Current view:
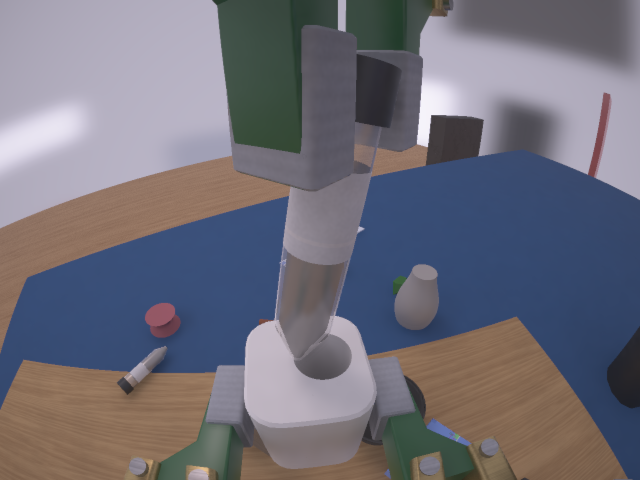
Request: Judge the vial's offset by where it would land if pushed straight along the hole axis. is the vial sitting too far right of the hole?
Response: no
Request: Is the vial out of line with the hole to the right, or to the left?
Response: left
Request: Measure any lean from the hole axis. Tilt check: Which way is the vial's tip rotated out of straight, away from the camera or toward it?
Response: The tip is rotated 3° toward the camera.
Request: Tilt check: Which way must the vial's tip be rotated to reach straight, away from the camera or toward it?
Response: The tip must be rotated 3° away from the camera.
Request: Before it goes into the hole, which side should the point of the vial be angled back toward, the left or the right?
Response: It should be angled back toward the right.
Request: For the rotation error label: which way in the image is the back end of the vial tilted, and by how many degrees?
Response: Right, 10°
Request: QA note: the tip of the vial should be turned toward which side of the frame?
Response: Right
